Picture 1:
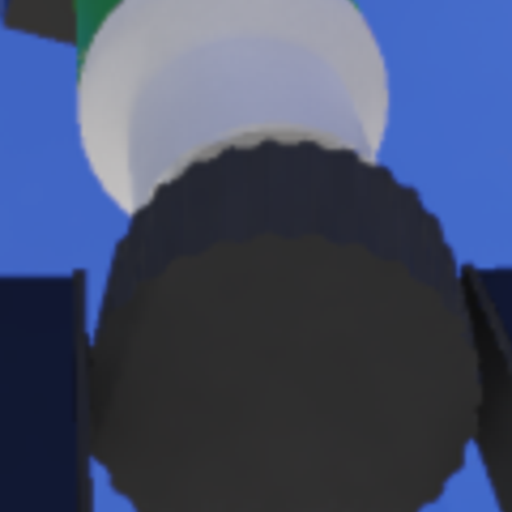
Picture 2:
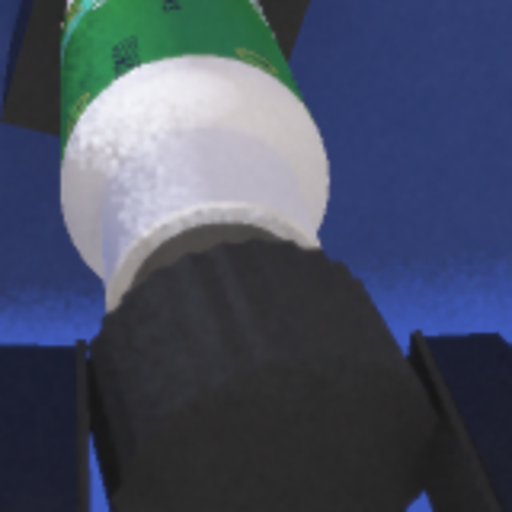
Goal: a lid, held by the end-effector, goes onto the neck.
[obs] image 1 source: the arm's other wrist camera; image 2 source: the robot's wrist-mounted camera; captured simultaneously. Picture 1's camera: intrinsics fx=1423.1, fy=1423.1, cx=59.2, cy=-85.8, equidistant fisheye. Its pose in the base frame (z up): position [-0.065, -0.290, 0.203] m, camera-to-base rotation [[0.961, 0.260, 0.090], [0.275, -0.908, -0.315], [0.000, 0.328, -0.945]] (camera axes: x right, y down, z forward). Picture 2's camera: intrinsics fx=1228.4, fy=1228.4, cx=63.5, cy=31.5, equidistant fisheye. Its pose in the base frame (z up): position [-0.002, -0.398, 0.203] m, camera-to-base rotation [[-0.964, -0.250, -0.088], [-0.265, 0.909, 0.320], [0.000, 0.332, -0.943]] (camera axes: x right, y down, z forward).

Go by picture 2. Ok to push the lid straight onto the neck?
No. Tilt the lid's back end 7° to the left and 7° toward the viewer, pivoting on its leading end. Then push it straight on.
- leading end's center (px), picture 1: (282, 300)
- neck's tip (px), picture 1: (266, 240)
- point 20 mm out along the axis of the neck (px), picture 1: (303, 394)
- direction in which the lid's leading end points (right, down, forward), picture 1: [0.15, -0.24, 0.96]
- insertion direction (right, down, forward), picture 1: [0.00, -0.33, 0.94]
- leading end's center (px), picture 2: (231, 364)
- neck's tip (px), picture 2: (220, 303)
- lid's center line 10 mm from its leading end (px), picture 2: (263, 442)
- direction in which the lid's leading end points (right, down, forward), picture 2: [-0.15, -0.41, 0.90]
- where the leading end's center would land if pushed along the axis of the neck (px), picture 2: (220, 307)
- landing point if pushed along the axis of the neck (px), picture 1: (267, 235)

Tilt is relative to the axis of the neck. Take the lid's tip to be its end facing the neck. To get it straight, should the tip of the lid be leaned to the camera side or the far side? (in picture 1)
Lean it 7° to the camera side.

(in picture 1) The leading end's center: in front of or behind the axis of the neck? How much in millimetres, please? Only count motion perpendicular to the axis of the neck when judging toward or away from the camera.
0 mm
